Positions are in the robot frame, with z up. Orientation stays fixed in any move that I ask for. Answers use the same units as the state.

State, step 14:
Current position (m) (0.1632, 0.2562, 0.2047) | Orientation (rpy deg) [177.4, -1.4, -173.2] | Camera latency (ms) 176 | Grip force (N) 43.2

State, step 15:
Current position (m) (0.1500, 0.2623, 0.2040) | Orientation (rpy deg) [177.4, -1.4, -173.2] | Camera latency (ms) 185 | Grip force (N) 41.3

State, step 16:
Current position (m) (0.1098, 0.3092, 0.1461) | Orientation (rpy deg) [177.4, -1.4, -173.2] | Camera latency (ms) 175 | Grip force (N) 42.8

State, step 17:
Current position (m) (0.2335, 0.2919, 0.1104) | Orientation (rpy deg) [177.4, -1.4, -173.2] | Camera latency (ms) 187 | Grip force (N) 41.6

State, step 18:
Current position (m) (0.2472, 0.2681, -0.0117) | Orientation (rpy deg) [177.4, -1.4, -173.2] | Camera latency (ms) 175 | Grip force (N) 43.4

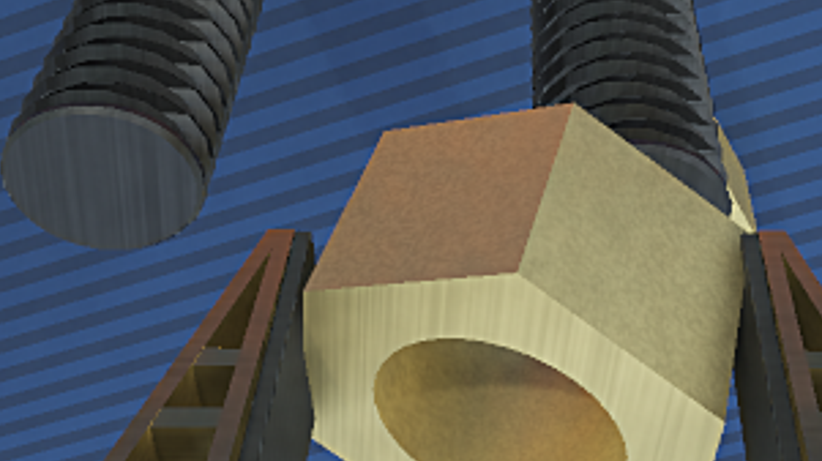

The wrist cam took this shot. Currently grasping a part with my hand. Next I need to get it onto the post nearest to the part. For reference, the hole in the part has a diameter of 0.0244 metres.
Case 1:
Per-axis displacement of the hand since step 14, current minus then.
(0.0840, 0.0119, -0.2164)

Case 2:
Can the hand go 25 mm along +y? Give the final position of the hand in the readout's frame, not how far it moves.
(0.2472, 0.2931, -0.0117)

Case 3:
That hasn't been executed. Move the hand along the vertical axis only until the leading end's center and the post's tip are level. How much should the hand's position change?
(0.0000, 0.0000, -0.0106)

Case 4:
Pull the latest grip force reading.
43.4 N
